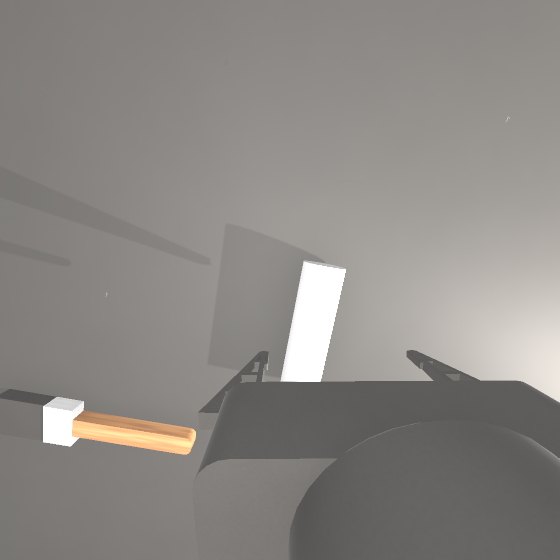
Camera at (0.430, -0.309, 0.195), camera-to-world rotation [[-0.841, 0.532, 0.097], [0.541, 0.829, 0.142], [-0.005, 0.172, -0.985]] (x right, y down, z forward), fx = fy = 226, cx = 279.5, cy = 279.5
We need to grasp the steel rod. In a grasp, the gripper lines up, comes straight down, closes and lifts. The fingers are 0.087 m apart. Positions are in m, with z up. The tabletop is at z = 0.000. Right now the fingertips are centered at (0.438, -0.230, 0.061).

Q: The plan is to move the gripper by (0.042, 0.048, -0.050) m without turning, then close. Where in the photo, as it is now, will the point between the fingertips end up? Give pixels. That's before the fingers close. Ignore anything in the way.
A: (310, 391)

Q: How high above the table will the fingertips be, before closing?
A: 0.011 m

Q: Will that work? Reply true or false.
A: false
